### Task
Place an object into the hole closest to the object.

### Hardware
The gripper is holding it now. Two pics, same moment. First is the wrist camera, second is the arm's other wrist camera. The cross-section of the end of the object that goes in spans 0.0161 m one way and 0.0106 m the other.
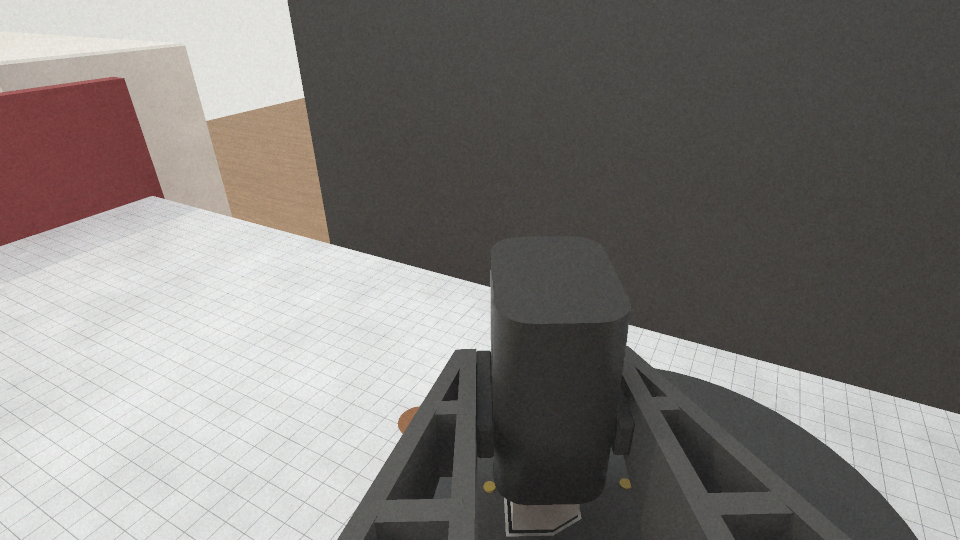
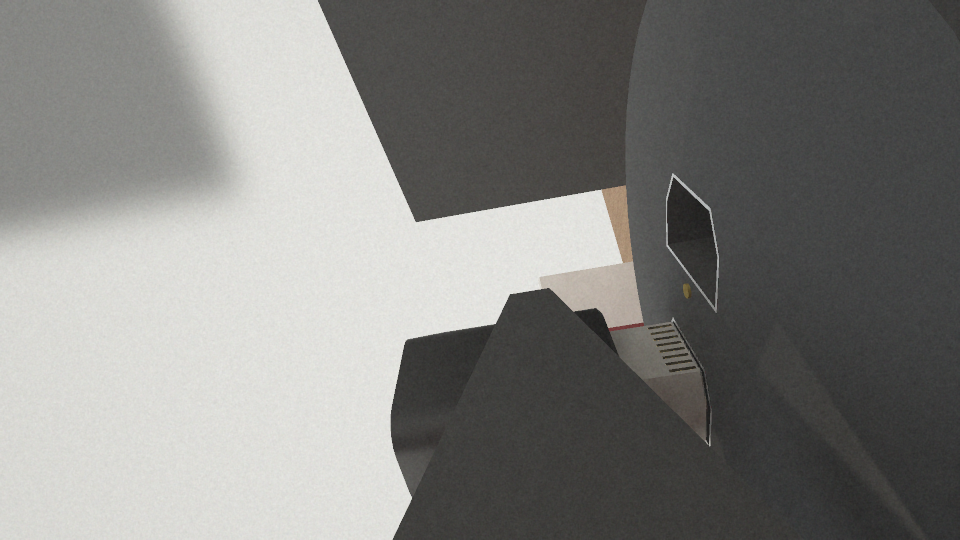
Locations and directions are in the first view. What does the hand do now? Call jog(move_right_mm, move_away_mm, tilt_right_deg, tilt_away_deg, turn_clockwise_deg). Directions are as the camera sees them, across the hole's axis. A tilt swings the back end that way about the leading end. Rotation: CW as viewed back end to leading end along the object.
jog(-0.3, 0.0, 0, 0, 0)

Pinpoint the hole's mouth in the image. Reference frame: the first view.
(539, 486)

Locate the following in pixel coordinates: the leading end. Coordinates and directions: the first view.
(540, 485)

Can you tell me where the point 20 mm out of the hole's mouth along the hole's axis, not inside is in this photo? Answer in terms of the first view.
(544, 397)

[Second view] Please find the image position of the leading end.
(686, 373)

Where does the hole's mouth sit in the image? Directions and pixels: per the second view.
(687, 374)

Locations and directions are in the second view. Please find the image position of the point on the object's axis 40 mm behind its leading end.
(419, 412)

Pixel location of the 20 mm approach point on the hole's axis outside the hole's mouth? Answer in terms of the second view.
(551, 394)

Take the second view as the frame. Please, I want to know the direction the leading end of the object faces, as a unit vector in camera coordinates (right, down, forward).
[0.98, -0.16, -0.07]

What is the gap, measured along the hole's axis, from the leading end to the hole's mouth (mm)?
0 mm

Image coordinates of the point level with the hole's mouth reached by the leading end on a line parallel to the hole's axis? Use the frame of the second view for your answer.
(687, 372)

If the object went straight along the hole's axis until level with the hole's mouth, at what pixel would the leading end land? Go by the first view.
(540, 486)

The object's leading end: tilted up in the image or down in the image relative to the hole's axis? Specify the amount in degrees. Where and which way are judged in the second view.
0°
